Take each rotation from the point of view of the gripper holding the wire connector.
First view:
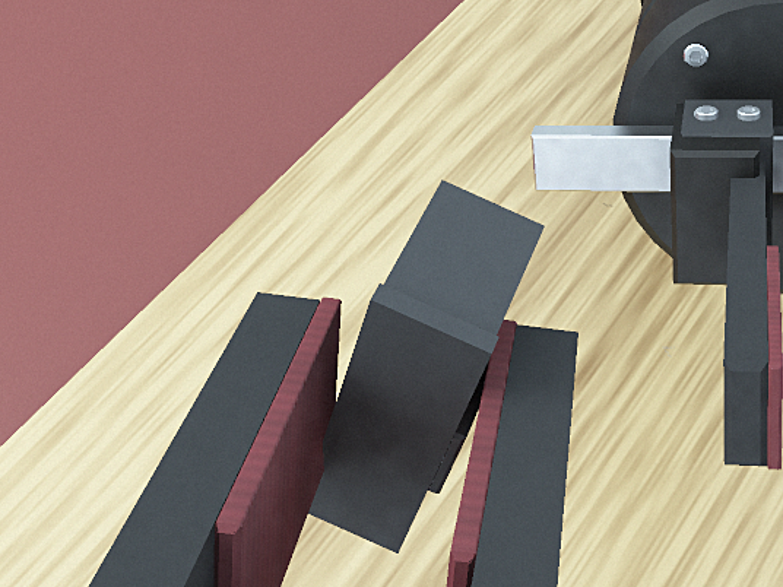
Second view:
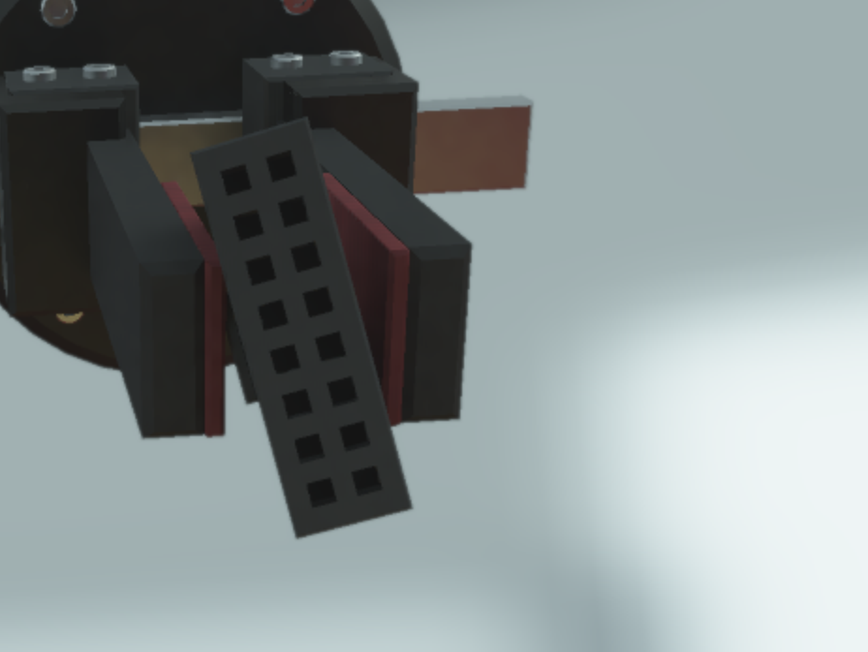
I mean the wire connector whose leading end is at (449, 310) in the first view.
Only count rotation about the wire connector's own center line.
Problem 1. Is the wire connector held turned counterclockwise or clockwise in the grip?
clockwise
